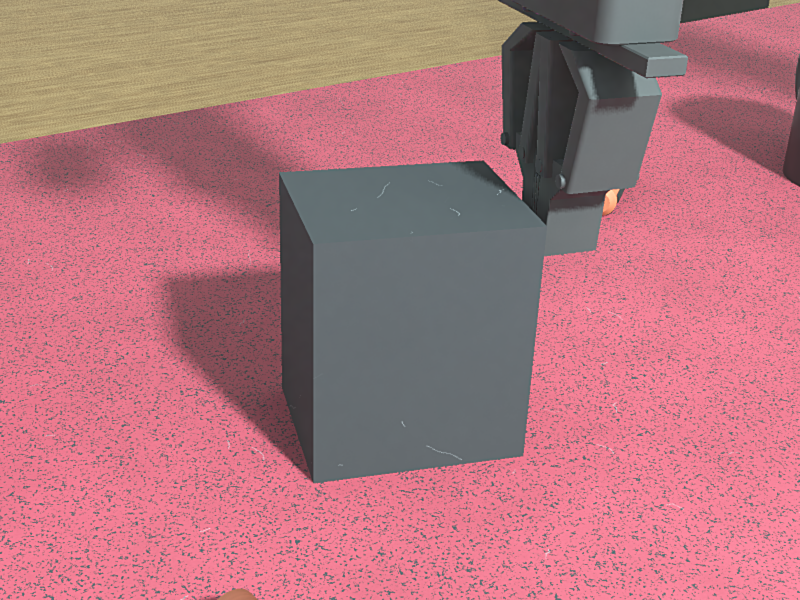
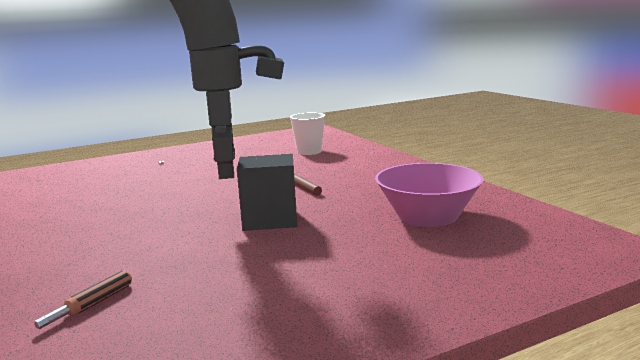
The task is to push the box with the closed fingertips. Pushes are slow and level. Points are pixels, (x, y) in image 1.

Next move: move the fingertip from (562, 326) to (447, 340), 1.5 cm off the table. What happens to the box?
It slides, and turns counterclockwise by about 10° (seen from above).
